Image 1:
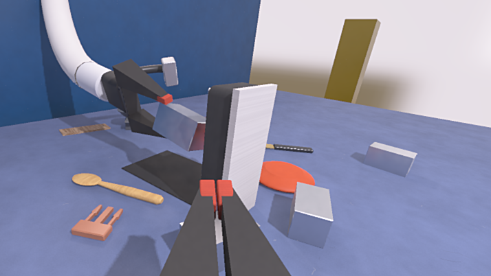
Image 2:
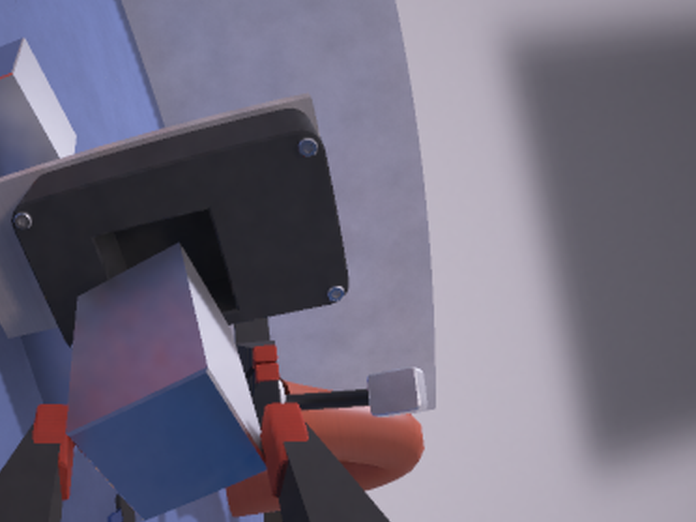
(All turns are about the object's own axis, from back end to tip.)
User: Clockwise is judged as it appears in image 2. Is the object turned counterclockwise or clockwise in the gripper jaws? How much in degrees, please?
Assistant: Counterclockwise, 30.4 degrees
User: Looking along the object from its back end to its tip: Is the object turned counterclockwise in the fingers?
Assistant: Yes
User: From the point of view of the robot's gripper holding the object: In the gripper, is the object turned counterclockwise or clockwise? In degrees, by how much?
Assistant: Counterclockwise, 30.4 degrees
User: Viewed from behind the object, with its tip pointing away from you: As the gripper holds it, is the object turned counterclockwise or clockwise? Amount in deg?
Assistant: Counterclockwise, 30.4 degrees
